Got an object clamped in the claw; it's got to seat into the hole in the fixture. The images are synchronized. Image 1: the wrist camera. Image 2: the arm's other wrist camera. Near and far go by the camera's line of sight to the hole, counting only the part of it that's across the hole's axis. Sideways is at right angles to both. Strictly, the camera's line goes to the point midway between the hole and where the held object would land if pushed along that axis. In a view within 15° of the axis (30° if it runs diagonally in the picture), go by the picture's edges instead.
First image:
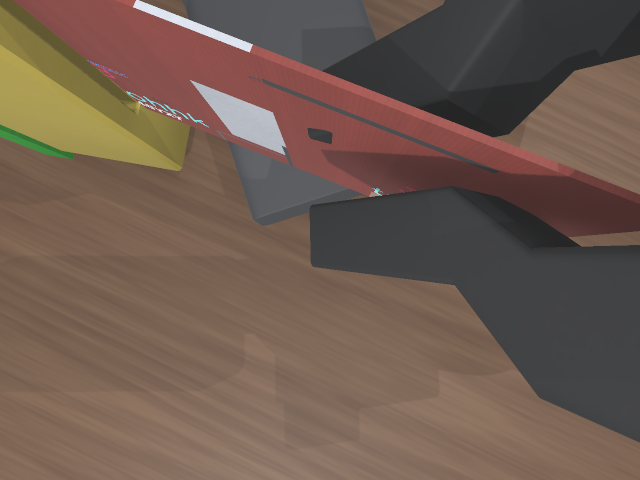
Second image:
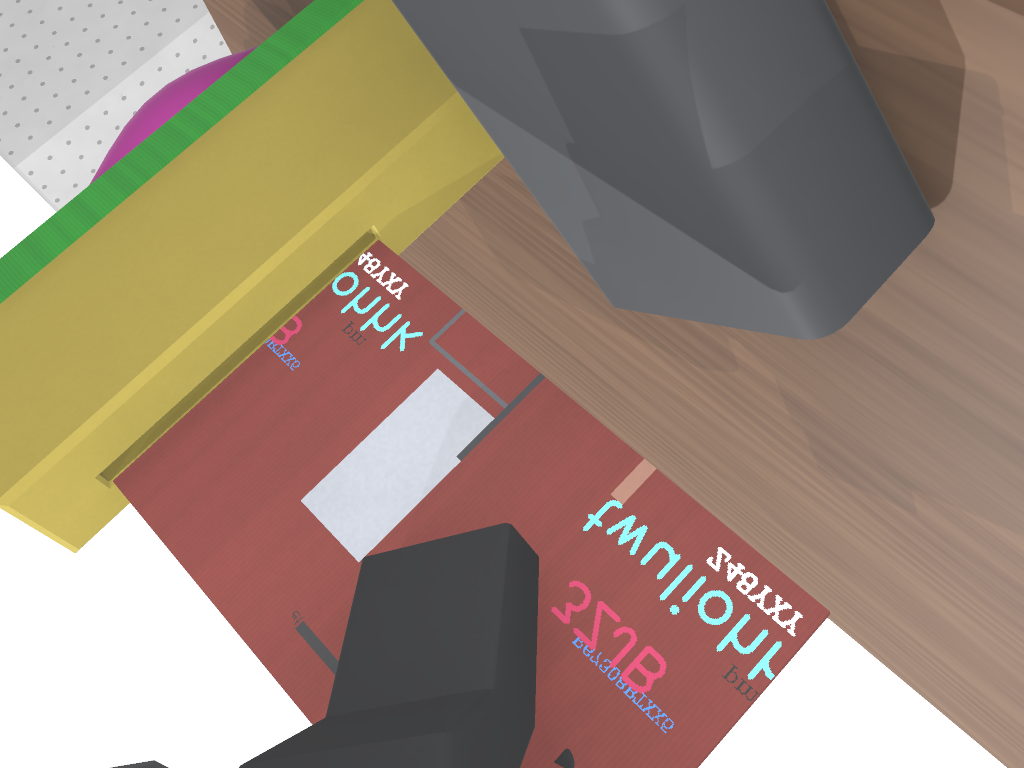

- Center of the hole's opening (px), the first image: (66, 47)
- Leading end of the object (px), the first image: (76, 48)
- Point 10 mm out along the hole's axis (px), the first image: (125, 58)
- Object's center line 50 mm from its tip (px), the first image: (351, 156)
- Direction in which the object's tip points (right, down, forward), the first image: [-0.93, -0.37, 0.03]
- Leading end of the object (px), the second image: (251, 356)
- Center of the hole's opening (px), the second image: (246, 352)
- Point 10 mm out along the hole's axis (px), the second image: (279, 383)
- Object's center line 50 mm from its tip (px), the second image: (471, 575)
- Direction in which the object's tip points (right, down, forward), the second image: [-0.69, -0.59, 0.42]
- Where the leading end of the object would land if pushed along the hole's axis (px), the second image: (245, 351)
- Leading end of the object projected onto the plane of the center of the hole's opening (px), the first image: (67, 47)
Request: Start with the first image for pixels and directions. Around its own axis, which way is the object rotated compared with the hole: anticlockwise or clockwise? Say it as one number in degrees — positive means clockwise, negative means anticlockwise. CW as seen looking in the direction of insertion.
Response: -1
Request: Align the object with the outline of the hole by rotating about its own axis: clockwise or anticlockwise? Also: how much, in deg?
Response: Clockwise, 1 degree
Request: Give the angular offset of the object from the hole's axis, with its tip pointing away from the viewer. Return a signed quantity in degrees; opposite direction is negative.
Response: 5
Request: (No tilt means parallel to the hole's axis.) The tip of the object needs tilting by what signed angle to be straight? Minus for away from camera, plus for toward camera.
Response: +5°
